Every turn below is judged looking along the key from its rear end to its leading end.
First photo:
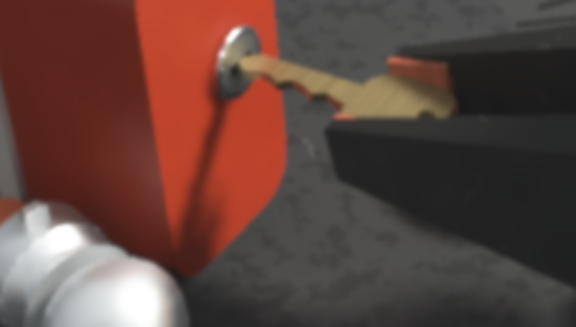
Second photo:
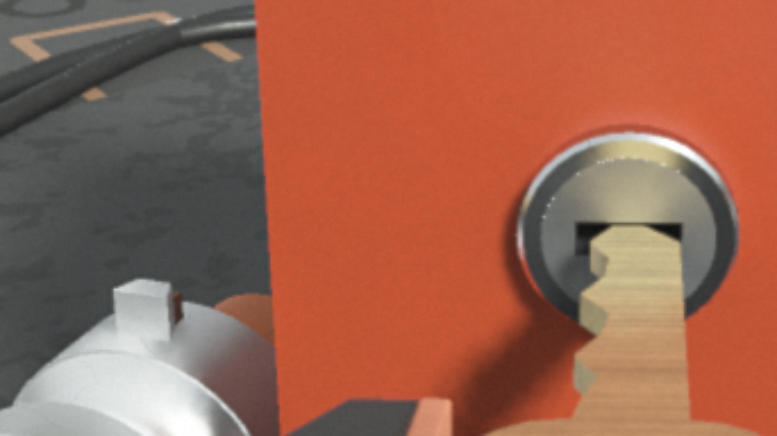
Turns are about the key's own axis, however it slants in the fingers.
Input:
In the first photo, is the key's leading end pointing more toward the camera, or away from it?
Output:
away
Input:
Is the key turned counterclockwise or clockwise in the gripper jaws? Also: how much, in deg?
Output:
0°
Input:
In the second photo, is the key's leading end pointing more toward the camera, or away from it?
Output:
away
